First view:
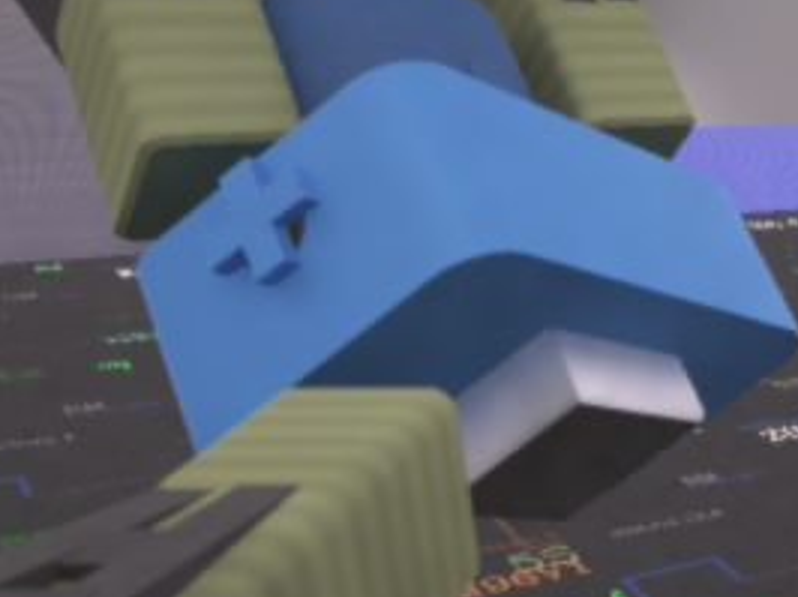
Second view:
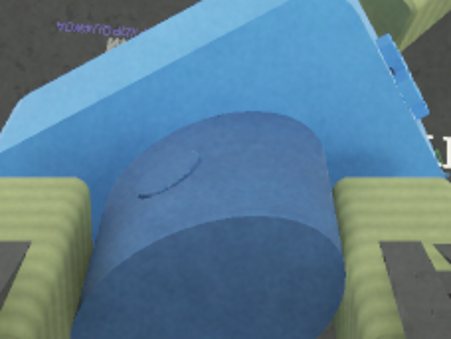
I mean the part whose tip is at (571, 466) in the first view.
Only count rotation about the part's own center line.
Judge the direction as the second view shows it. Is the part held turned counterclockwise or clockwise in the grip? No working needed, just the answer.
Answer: Counterclockwise
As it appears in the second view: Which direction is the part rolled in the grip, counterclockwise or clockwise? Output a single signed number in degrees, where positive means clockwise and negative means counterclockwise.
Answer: -29
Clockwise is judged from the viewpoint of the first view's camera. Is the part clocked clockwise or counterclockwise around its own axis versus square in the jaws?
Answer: Clockwise
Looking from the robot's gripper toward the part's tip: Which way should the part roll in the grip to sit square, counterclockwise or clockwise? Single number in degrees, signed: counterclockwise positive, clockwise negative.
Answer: -29
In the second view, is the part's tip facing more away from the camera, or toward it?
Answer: Away
